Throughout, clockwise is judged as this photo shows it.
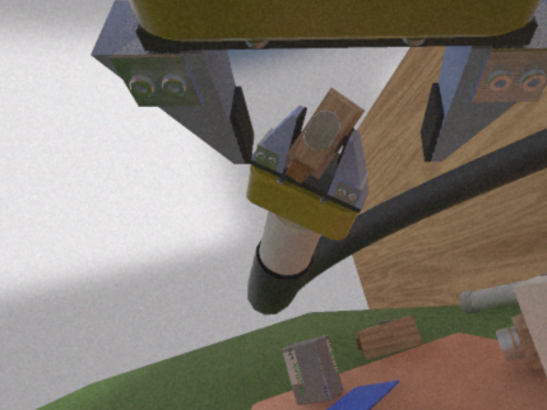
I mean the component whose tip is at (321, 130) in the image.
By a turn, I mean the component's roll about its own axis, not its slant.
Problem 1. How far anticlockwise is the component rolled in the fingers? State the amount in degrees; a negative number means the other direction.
-10
